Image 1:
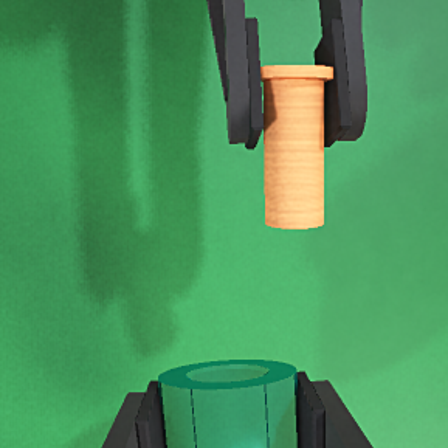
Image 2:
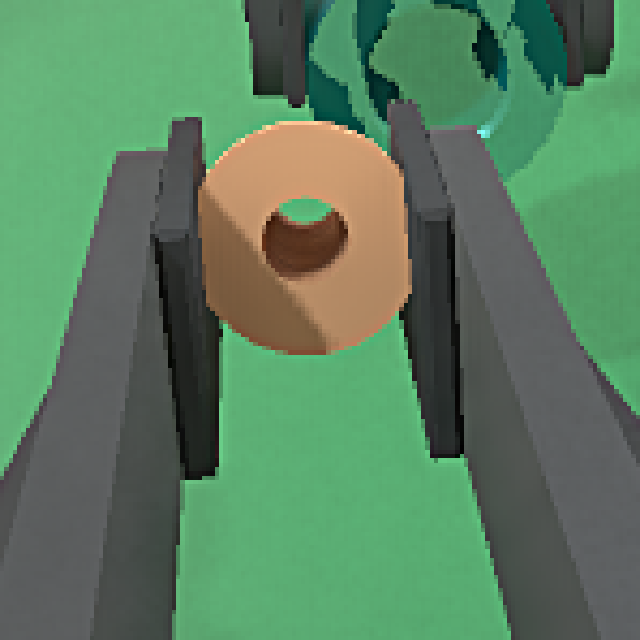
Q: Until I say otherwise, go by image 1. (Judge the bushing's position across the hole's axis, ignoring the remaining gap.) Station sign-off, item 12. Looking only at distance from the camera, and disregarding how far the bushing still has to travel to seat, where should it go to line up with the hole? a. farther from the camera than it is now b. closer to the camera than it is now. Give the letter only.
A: b
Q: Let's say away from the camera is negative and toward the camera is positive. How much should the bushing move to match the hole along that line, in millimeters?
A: +1 mm
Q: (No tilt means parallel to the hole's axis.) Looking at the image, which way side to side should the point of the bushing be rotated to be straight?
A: Right
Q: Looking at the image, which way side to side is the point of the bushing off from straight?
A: Left
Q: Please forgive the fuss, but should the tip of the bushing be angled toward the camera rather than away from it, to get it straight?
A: Yes
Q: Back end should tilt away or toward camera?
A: away
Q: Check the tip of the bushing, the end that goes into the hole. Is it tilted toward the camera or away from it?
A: Away from it
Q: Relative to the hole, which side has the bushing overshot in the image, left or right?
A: Right
